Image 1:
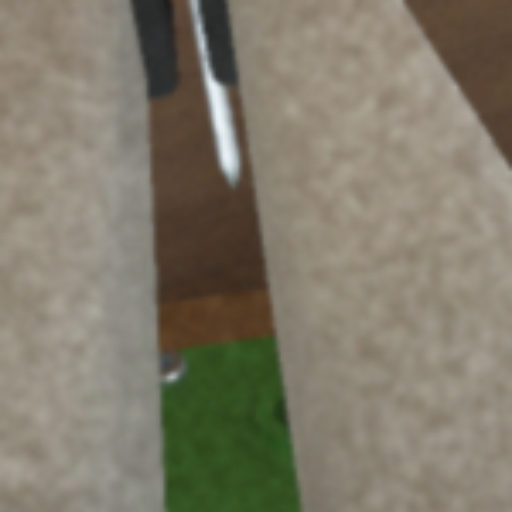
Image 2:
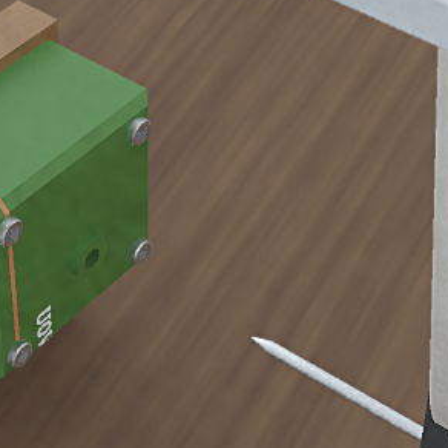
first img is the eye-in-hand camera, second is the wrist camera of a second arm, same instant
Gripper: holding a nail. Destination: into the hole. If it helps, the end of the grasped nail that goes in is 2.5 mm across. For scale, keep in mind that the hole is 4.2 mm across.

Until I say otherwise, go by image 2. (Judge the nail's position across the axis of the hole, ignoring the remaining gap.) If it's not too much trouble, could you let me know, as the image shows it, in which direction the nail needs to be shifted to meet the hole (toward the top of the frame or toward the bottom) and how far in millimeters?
Toward the bottom of the frame, 2.1 mm

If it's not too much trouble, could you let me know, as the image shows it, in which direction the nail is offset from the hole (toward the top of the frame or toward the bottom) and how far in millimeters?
Toward the top of the frame, 2.1 mm
